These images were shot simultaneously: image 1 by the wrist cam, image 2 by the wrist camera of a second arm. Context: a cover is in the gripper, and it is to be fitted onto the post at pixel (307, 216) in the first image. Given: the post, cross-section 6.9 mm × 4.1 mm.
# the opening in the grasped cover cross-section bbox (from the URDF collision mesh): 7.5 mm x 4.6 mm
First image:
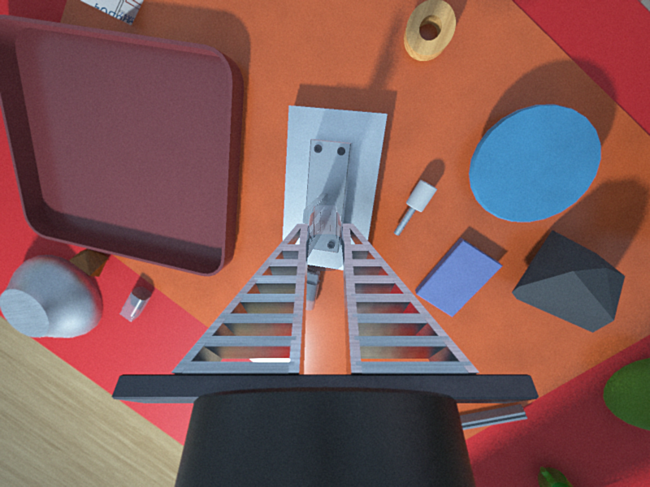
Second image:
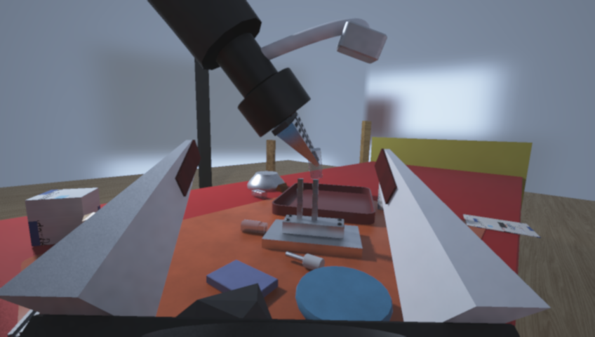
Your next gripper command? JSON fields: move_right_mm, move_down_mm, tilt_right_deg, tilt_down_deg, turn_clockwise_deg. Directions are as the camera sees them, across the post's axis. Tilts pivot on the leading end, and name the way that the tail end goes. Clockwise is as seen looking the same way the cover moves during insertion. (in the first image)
{"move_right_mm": -9.9, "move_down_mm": 0.8, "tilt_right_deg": -9, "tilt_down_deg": -8, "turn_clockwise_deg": 5}

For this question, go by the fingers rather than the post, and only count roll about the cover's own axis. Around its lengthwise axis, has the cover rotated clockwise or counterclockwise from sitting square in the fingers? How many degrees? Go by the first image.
0.0 degrees
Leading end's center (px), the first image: (325, 218)
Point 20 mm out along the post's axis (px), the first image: (296, 228)
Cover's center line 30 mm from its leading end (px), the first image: (325, 249)
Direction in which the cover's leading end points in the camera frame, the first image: [0.00, -0.44, 0.90]
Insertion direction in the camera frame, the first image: [0.16, -0.31, 0.94]
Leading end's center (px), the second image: (316, 177)
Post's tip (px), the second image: (315, 179)
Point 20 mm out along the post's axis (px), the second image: (316, 163)
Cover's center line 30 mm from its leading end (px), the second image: (314, 152)
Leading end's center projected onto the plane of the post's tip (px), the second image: (316, 181)
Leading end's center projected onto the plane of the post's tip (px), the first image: (326, 216)

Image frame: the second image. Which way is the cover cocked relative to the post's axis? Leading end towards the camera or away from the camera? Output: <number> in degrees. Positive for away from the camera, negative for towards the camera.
9.5

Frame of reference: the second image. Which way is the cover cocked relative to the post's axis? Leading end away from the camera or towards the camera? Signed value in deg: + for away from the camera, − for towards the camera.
9.5
